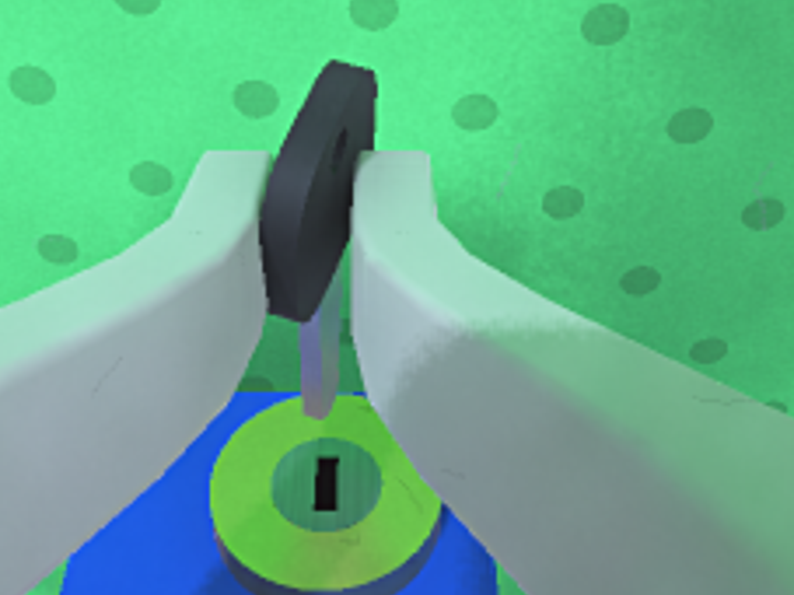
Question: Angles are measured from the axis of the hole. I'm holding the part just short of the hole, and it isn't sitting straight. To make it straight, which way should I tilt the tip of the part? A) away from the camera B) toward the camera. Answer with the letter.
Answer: B

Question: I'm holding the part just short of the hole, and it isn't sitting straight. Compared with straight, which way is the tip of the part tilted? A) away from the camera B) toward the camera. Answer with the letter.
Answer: A

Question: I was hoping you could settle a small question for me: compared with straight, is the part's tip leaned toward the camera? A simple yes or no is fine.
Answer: No

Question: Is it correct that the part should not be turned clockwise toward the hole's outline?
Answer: Yes

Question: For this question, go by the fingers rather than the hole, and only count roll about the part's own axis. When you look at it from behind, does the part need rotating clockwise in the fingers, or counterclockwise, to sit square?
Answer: counterclockwise

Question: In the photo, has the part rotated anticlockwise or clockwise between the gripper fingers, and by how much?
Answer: It has rotated 18° clockwise between the fingers.

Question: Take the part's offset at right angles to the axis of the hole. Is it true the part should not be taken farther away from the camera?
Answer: Yes

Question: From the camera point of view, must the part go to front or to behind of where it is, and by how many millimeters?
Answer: To front, 6.3 mm

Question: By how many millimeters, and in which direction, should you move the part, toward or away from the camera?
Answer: 6.3 mm toward the camera
